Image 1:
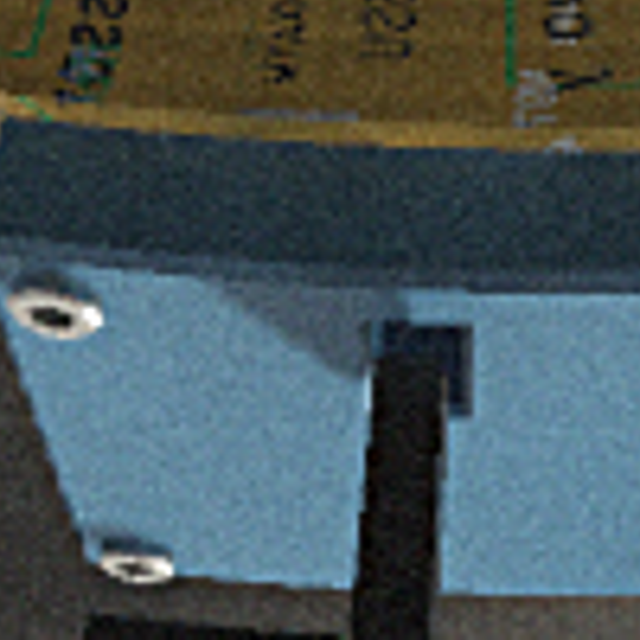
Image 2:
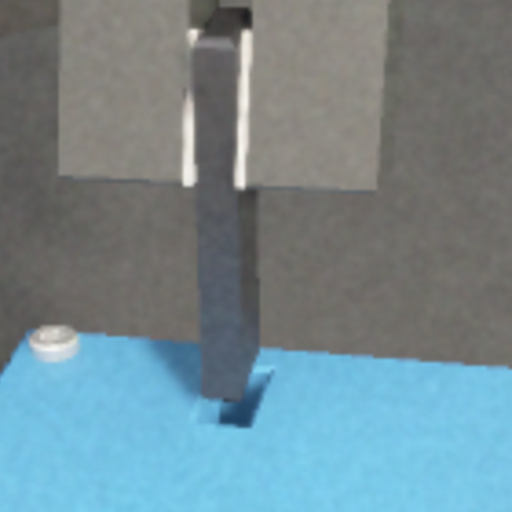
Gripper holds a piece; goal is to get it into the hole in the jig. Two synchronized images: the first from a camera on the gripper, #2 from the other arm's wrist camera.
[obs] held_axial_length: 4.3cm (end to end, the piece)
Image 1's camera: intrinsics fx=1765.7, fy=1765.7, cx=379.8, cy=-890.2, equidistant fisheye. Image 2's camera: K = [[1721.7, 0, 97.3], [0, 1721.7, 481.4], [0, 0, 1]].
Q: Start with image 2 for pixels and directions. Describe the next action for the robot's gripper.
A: It's lined up and straight, so push it straight in.
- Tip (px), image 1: (413, 388)
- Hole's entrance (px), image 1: (417, 372)
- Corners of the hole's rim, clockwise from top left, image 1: (369, 324), (464, 328), (463, 415), (375, 411)
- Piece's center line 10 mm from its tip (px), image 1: (404, 510)
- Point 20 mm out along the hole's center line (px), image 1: (398, 622)
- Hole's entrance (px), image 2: (232, 393)
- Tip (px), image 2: (231, 380)
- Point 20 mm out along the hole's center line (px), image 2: (228, 239)
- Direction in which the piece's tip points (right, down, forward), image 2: [0.06, 0.84, 0.55]
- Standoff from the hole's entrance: 1.6 mm
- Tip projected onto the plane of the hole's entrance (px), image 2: (231, 391)
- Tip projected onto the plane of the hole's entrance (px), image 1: (415, 369)
